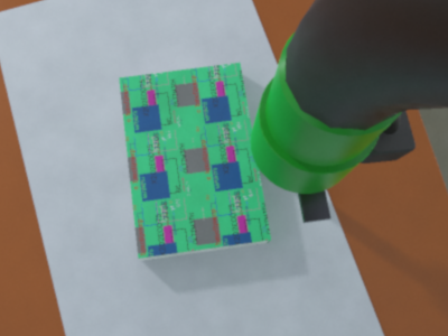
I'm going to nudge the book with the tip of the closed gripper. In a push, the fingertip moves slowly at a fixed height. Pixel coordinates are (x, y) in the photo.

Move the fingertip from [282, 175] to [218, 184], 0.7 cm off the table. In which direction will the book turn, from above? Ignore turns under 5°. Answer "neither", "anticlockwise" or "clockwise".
clockwise

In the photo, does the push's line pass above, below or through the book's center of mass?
Below it

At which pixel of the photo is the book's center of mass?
[192, 158]

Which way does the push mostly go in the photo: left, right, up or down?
left
